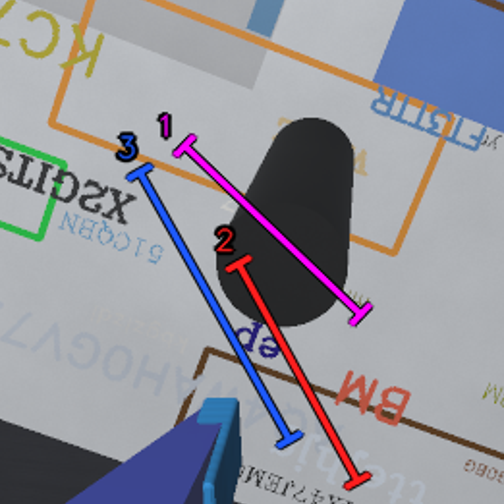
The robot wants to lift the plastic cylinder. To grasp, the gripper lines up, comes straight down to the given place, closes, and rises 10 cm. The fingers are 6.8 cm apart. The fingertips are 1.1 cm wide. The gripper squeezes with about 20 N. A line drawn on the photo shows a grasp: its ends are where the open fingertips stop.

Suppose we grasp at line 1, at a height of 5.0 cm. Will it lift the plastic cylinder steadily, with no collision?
Yes
